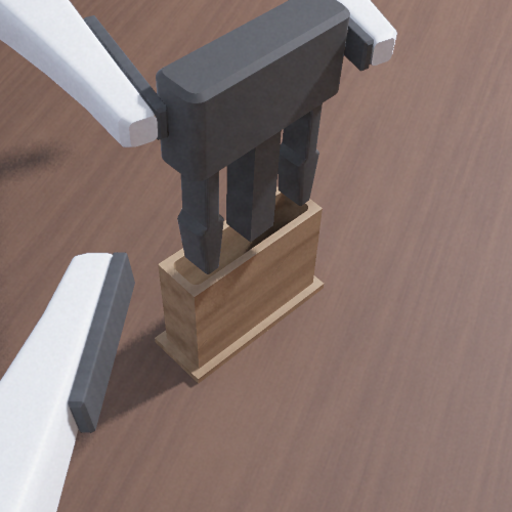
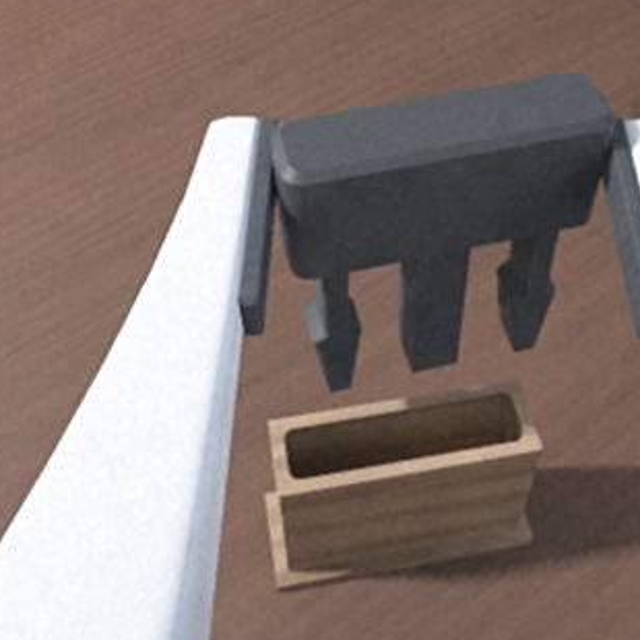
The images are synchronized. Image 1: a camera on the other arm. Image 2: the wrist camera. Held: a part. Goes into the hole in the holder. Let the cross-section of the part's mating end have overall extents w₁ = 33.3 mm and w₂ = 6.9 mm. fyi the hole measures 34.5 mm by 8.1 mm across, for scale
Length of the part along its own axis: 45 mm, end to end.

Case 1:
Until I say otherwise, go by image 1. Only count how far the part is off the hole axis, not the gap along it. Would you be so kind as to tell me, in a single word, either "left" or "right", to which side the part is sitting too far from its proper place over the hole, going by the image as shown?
right
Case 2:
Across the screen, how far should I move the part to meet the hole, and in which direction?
1 mm to the left
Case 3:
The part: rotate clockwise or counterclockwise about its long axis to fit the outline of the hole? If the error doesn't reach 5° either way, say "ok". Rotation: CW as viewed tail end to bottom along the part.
ok
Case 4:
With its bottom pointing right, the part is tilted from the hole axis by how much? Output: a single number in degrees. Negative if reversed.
-1
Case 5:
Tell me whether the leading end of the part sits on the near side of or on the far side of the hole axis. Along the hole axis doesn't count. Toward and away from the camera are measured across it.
Near side
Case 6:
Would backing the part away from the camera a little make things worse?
No
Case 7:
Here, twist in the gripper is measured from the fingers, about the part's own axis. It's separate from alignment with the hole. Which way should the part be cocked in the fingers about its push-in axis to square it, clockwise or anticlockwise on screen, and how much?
clockwise, 15°
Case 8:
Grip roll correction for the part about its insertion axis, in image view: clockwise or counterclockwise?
clockwise
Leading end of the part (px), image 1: [249, 226]
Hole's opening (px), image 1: [243, 235]
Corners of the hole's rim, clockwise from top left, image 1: [170, 264], [286, 188], [311, 207], [195, 287]
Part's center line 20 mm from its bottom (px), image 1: [253, 153]
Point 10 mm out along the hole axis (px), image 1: [243, 203]
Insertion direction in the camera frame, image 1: [-0.10, 0.60, 0.79]
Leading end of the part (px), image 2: [427, 349]
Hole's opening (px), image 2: [404, 435]
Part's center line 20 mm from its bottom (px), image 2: [433, 262]
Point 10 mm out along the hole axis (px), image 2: [407, 400]
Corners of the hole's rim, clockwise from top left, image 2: [282, 430], [510, 391], [526, 440], [290, 481]
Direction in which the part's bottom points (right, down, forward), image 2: [0.01, 0.69, 0.72]
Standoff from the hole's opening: 12 mm
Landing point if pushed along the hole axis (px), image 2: [422, 391]
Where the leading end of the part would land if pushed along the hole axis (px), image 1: [248, 262]
